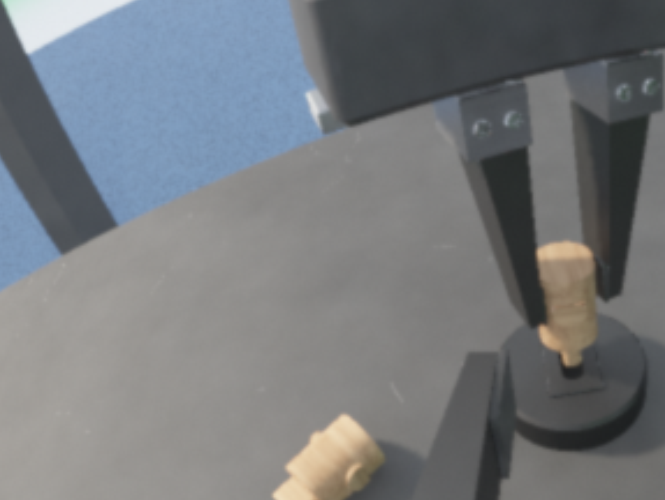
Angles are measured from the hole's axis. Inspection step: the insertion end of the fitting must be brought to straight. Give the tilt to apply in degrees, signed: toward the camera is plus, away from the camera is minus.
-7.4°
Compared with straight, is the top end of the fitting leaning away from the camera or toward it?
Away
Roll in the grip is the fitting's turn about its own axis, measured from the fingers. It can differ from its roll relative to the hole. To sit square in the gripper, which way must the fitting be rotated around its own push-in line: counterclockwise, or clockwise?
It must be rotated counterclockwise, by 19.1 degrees.
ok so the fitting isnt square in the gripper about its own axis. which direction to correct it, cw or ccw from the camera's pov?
ccw
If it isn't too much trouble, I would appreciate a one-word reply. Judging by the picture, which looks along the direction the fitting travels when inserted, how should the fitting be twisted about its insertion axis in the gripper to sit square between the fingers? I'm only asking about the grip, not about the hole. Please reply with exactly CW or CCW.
CCW
